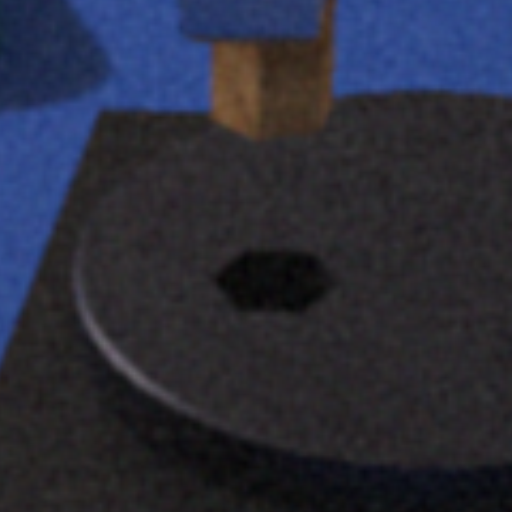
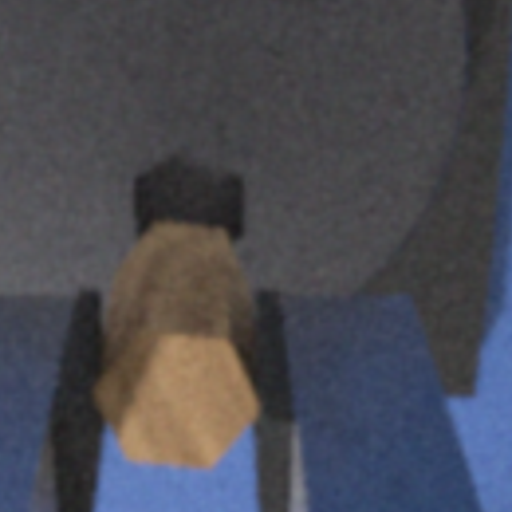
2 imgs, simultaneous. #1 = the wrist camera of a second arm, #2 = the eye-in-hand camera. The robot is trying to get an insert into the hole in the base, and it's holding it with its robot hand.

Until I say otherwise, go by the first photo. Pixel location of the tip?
(272, 110)

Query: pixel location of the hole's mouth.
(275, 280)

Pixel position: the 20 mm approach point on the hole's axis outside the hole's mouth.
(271, 128)

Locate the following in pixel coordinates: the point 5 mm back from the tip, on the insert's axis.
(273, 70)

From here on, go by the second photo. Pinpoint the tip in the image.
(182, 280)

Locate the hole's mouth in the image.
(189, 207)

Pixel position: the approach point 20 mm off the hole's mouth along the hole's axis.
(187, 273)

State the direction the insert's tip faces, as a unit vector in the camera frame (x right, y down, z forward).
[0.00, -0.42, 0.91]

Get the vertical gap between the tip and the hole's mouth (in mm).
22.1 mm

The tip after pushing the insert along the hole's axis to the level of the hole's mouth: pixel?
(186, 207)

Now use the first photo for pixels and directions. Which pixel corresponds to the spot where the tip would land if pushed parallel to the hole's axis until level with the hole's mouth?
(276, 278)

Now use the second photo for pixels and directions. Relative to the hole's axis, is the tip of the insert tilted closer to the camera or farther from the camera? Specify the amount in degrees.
farther, 2 deg

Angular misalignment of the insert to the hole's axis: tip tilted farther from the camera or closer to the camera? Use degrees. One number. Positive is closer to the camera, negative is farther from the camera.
-2

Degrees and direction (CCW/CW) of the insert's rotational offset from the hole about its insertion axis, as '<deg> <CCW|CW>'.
23 CCW

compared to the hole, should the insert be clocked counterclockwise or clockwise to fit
clockwise

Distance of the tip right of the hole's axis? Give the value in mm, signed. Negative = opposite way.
-0.4

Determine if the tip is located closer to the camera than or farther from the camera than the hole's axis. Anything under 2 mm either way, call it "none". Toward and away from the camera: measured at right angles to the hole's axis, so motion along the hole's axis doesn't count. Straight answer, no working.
none

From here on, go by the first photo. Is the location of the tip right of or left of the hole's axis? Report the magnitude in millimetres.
right, 0.1 mm
